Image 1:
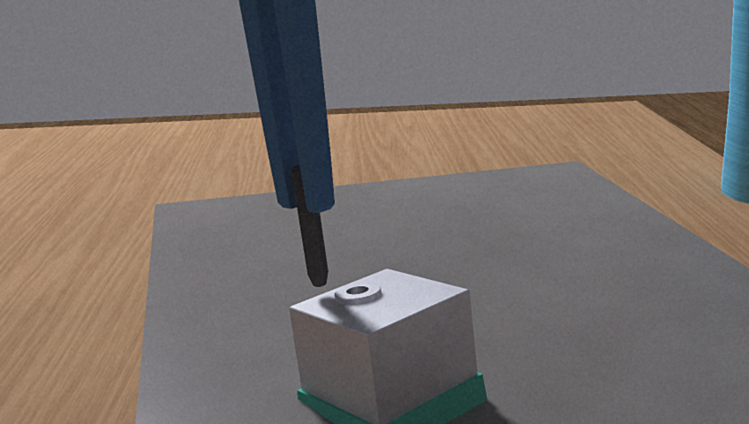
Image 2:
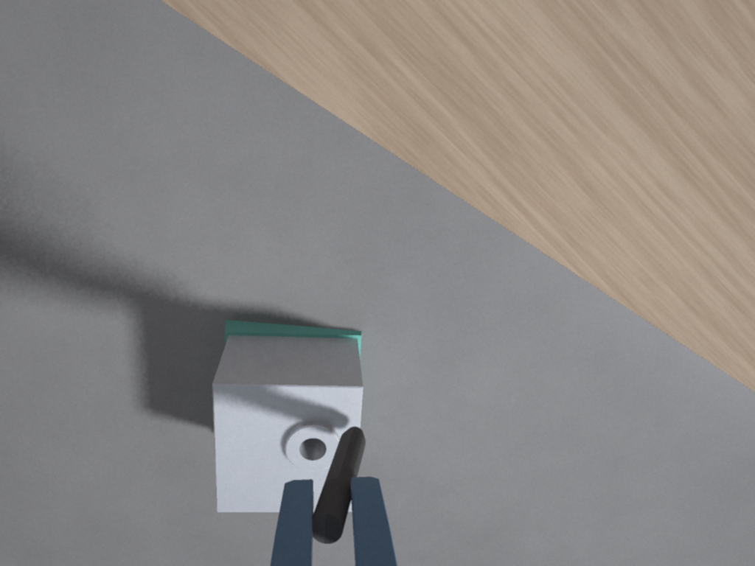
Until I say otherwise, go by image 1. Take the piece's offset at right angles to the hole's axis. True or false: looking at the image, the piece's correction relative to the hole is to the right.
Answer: True
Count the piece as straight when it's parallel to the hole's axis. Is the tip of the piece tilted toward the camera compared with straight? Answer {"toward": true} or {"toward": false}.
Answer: {"toward": false}
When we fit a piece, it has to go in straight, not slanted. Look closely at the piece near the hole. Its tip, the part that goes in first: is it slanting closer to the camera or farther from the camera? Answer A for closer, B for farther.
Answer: B
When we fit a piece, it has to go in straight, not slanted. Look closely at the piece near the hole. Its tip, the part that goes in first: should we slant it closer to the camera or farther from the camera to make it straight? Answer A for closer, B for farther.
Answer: A
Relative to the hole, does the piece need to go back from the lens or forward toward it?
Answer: Forward toward the lens, 6 mm.
